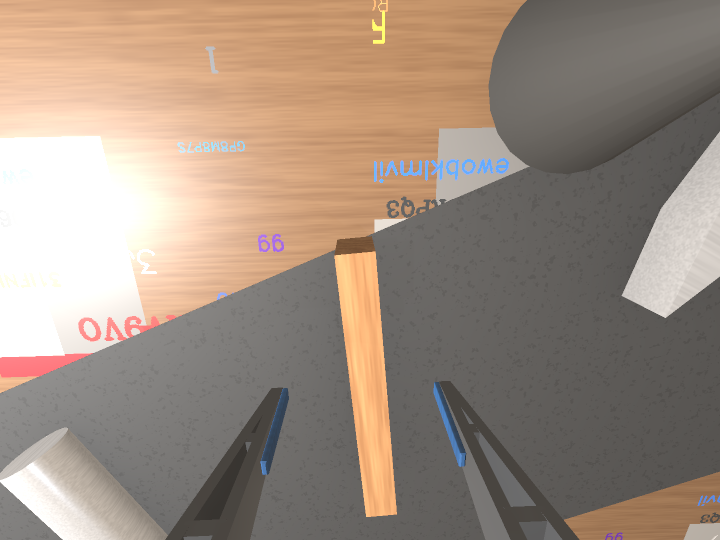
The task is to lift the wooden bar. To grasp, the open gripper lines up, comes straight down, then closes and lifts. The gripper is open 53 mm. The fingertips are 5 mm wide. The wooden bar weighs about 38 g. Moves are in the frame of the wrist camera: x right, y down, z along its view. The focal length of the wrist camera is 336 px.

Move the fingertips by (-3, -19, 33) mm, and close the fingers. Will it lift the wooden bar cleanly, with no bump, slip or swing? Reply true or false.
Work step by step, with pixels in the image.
Open fingertips: (296, 326) and (410, 322)
Their height above the table: 14 mm
Way in: clear.
The fingers overlap it by 14 mm from their tips.
Width at the pads: 16 mm
Once gripped, the pads press on it about 5° from head-on.
Weight: about 38 g
Center of mass: (368, 384), 33 mm horizontally from the middle of where it's gripped
The pads can hold that.
Answer: true

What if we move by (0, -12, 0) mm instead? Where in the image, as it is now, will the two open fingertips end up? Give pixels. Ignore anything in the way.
(288, 361) and (433, 355)

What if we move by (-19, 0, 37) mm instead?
(265, 364) and (376, 359)

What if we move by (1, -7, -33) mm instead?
(266, 410) and (464, 402)
